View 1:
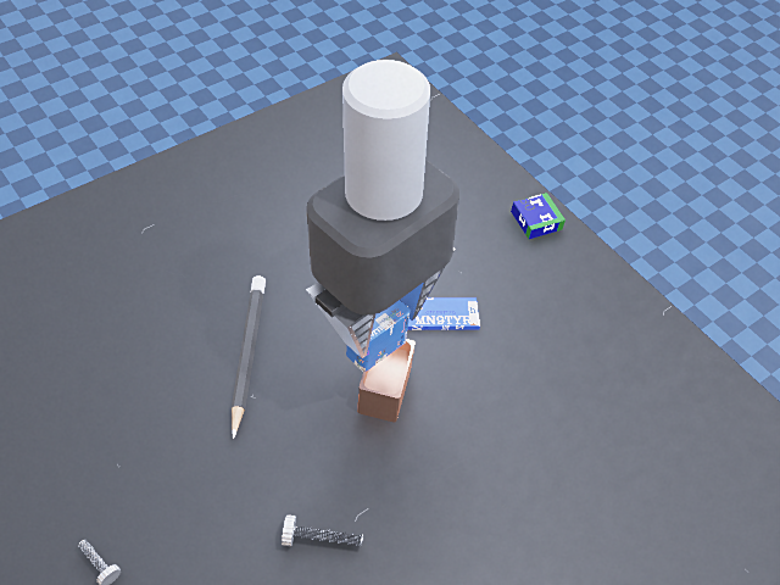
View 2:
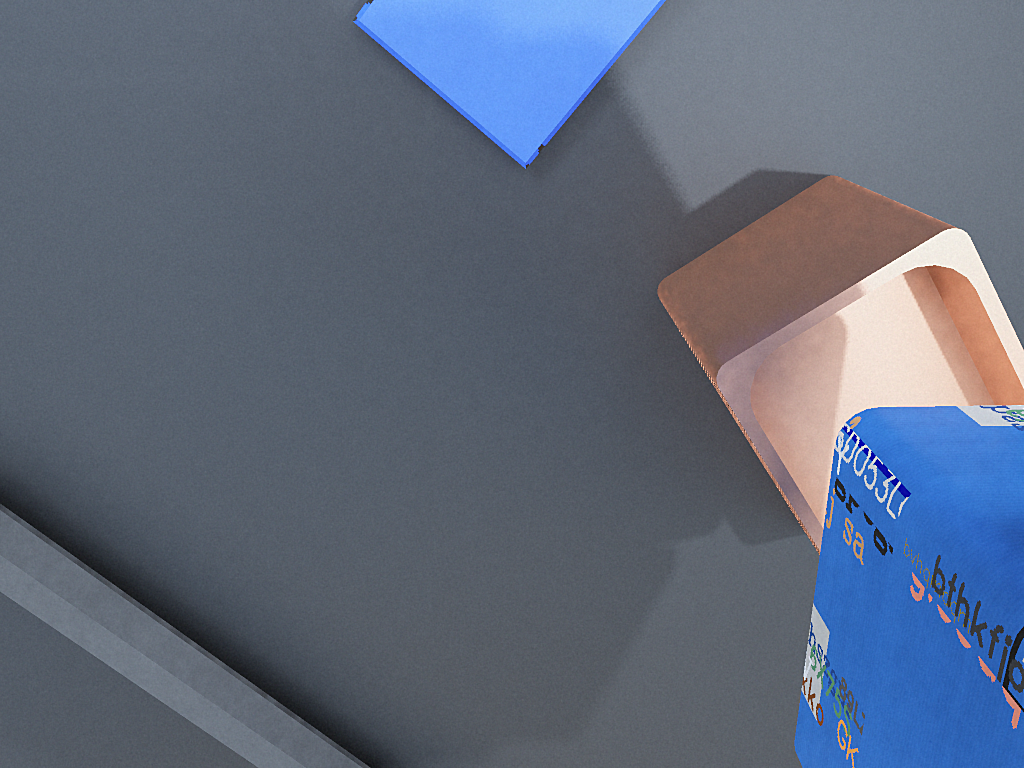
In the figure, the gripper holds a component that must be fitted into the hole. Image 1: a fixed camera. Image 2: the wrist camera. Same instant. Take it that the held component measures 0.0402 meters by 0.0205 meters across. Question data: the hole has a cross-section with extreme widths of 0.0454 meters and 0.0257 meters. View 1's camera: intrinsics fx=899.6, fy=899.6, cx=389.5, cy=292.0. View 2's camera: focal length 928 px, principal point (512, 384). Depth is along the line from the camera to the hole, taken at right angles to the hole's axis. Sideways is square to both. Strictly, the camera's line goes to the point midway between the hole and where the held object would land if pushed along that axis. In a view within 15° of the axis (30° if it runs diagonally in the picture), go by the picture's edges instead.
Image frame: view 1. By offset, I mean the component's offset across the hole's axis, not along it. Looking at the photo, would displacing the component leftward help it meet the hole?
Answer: No

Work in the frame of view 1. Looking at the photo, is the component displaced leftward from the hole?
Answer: Yes

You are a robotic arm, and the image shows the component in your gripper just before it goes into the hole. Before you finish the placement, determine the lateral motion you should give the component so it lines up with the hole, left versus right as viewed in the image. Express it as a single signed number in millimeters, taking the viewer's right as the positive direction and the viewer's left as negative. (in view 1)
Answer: +9.1 mm

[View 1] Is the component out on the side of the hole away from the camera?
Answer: Yes

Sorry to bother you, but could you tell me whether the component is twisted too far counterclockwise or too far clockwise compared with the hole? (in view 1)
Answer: Clockwise

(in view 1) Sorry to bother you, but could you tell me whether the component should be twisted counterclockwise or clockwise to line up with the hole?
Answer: Counterclockwise

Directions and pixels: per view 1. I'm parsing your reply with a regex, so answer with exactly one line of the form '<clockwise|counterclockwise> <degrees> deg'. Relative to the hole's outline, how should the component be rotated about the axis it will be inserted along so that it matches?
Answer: counterclockwise 33 deg
